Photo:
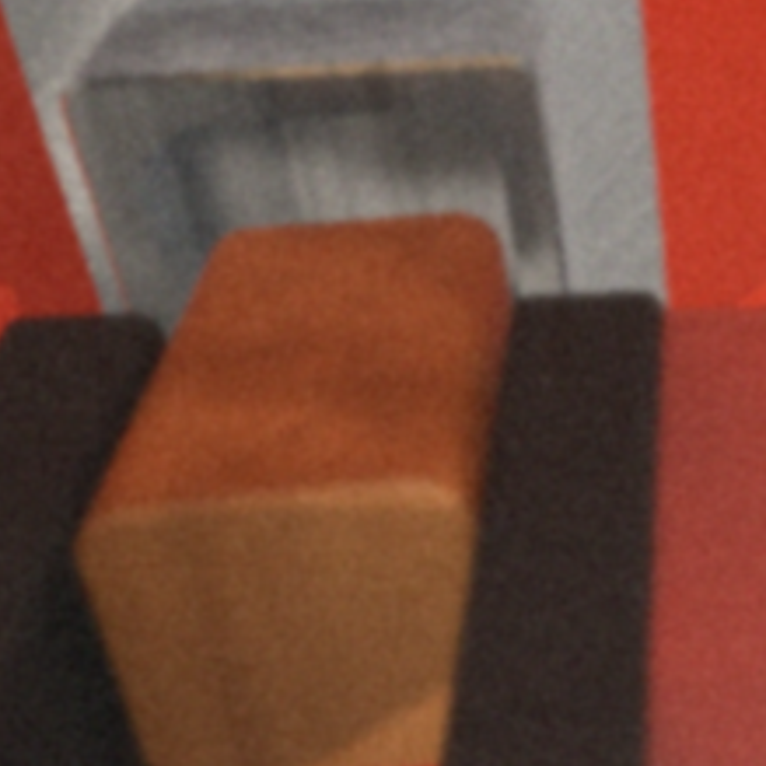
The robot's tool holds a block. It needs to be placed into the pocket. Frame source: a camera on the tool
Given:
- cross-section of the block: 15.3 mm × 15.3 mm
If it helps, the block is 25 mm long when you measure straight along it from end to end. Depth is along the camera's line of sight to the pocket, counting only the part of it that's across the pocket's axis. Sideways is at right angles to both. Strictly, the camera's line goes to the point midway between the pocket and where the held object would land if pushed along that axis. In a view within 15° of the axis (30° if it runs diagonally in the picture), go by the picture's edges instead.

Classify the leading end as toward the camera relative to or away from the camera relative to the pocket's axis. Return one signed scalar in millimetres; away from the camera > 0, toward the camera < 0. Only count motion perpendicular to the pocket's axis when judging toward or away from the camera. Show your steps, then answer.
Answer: Leading end at x=375, y=340, pocket at x=341, y=270
Gap along the axis ≈ 8.7 mm
Pushed straight in, it lands at x=397, y=256
Its miss has a component of 27.8 px toward the camera
Scale that way ≈ 13.91 px/mm
Offset = 27.8 / 13.91 = 2.0 mm
Final answer: -2.0

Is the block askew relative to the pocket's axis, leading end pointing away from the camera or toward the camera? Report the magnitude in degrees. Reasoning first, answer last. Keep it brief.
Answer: If it were straight, the block would be seen about 36° from end-on
It's seen about 31° from end-on
Its tail end leans 36 - 31 = 5° toward the camera, so its leading end points away from the camera
Final answer: away, 5°

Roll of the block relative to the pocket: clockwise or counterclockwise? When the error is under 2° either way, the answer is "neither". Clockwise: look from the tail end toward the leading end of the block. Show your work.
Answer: Across its leading end, its midline runs from x=240, y=352 to x=508, y=329
Matched to the pocket, that would run from x=240, y=352 to x=508, y=329
So it's rolled about 0°
Final answer: neither

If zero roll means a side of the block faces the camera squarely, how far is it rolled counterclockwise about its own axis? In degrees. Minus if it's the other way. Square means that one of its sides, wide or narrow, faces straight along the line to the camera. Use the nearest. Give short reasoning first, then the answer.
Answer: Across its leading end, its midline runs from x=240, y=352 to x=508, y=329
Square to the camera, that would run from x=239, y=311 to x=506, y=368
So it's rolled about 20° counterclockwise
Final answer: 20

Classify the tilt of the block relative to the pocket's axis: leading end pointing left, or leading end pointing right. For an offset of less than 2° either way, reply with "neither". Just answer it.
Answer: neither
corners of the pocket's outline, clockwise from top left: x=118, y=127, x=491, y=106, x=535, y=394, x=207, y=417
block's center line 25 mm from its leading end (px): x=302, y=646
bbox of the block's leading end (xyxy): [211, 212, 524, 461]
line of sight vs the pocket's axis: 34°
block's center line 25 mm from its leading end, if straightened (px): x=289, y=686
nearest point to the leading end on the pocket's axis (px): x=315, y=356
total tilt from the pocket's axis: 5°
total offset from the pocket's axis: 3.5 mm
